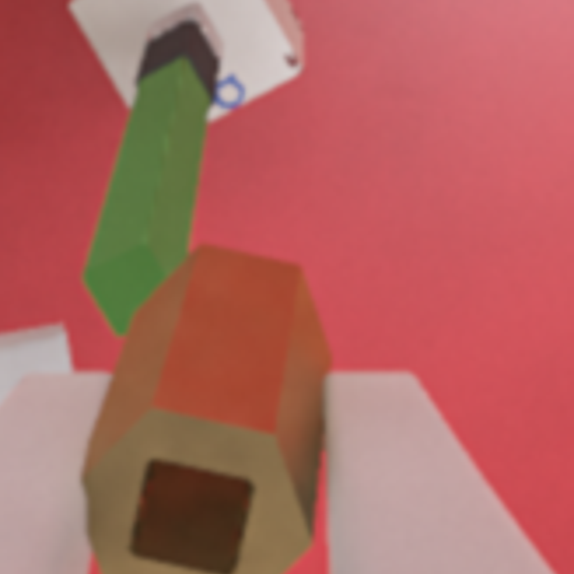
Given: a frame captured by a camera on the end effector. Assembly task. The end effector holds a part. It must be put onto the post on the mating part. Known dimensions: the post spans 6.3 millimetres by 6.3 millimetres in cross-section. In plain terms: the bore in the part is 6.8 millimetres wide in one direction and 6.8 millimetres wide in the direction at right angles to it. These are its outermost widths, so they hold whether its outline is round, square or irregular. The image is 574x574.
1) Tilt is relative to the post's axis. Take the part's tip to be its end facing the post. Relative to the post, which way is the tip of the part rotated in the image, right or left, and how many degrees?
Right, 3 degrees
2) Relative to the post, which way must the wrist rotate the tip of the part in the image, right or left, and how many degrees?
Left, 3 degrees
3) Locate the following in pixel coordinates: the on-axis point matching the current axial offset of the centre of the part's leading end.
(113, 371)
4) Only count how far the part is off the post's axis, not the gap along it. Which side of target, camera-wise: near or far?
Near.
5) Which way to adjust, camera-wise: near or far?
Far.
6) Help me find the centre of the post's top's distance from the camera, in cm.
17.4 cm
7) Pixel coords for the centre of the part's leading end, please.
(233, 332)
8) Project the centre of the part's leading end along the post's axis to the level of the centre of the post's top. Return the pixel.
(239, 255)
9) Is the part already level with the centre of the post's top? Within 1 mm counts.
No
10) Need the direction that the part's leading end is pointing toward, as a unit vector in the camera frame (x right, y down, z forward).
[0.06, -0.24, 0.97]
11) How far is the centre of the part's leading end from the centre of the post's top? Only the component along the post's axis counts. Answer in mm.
18 mm
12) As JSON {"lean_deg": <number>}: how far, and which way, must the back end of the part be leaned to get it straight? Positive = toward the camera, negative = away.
{"lean_deg": 2}
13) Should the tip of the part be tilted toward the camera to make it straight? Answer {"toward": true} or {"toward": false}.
{"toward": false}
